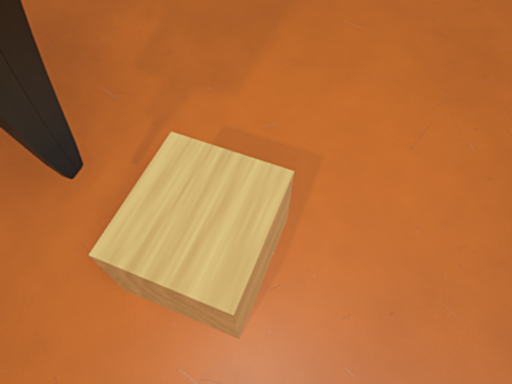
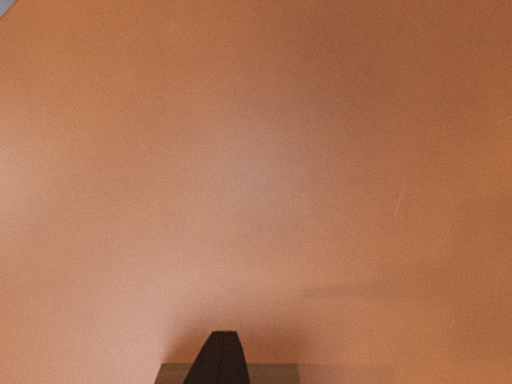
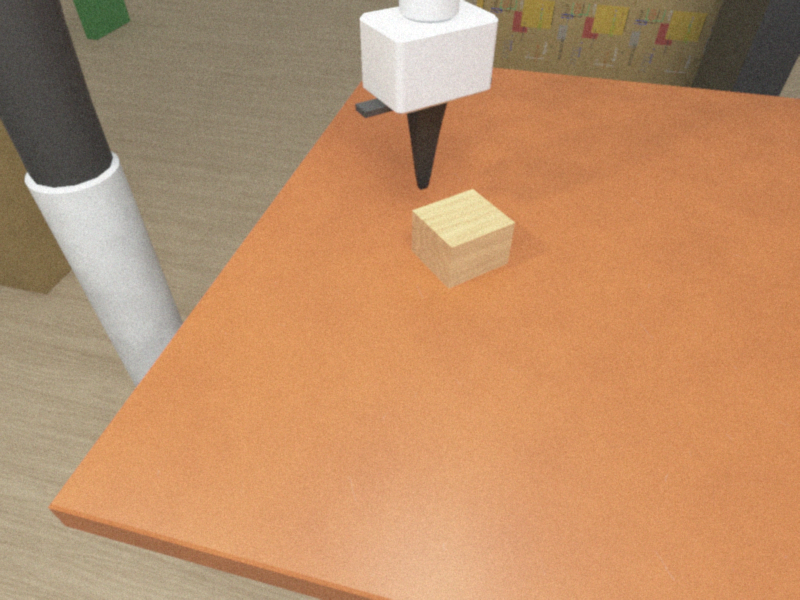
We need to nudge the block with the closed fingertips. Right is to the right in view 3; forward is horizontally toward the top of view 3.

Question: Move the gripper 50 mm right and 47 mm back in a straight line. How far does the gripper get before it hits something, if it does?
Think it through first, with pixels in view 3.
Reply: Path of the gripper's tip: (422, 188) to (482, 218)
Height above the table: 37 mm to 37 mm
After 33 mm, a finger hits the block at (457, 195).
Answer: About 33 mm
